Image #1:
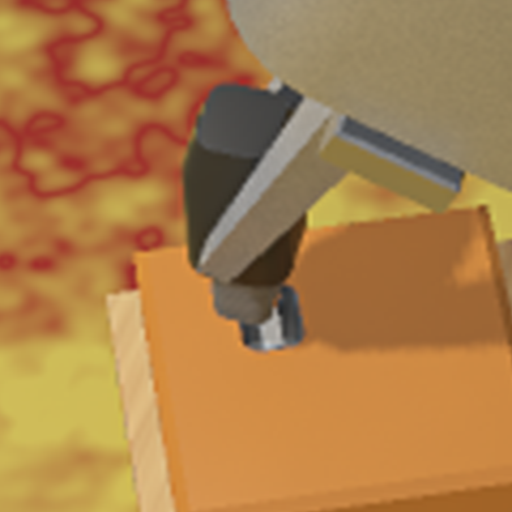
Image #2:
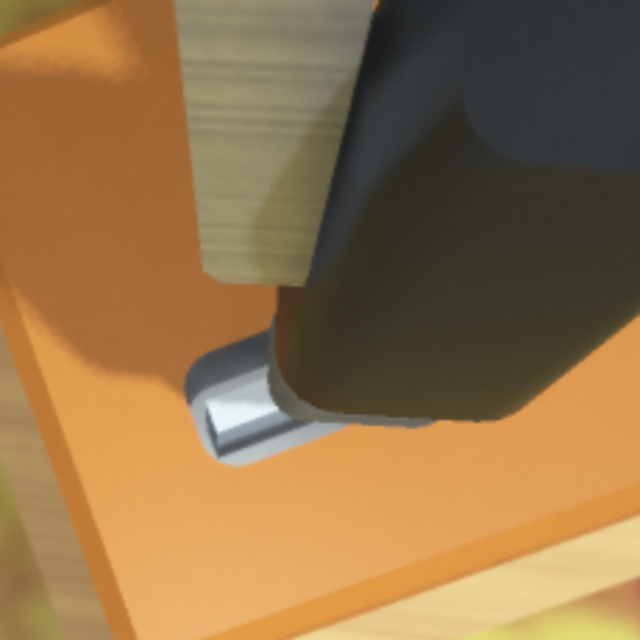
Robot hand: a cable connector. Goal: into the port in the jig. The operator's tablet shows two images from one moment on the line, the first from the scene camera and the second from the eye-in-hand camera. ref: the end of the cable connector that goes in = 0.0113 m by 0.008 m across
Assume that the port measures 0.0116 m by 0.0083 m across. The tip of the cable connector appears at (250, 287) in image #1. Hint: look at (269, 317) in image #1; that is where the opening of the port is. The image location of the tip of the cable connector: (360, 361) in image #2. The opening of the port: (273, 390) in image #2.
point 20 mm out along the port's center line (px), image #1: (260, 214)
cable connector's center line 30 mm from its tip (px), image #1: (243, 155)
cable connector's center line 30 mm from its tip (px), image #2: (535, 135)
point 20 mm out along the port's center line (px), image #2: (286, 311)
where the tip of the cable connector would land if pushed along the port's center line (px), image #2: (345, 400)
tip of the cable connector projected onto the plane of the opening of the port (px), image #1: (255, 343)
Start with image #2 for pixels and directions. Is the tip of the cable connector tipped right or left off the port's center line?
left
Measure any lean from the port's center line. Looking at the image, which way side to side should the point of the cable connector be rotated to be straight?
Right
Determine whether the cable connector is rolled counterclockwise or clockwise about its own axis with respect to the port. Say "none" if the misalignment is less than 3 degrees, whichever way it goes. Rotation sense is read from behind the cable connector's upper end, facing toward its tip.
clockwise
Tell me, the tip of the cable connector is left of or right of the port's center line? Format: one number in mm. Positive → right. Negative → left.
4.8
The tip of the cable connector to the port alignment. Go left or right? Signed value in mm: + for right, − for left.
-4.8
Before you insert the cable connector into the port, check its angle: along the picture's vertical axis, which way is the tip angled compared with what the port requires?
Down
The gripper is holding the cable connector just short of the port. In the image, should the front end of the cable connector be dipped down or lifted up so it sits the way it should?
up
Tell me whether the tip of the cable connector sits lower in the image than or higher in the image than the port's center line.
lower
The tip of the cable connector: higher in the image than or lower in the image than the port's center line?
lower
